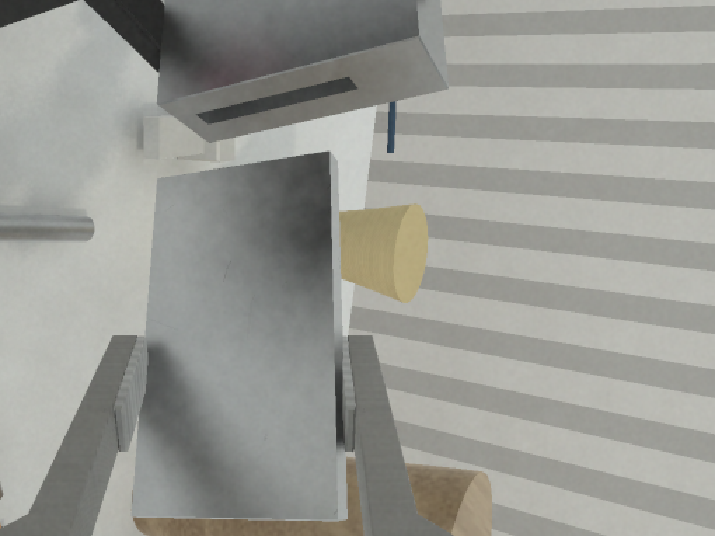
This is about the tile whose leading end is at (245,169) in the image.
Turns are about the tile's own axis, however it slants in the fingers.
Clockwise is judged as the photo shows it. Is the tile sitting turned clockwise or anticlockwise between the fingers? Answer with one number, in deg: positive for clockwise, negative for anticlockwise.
-21

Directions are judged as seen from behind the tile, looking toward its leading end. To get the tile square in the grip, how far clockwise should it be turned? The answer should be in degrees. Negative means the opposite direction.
+21

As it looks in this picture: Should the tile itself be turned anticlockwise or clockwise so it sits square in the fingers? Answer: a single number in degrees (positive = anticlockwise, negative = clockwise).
-21
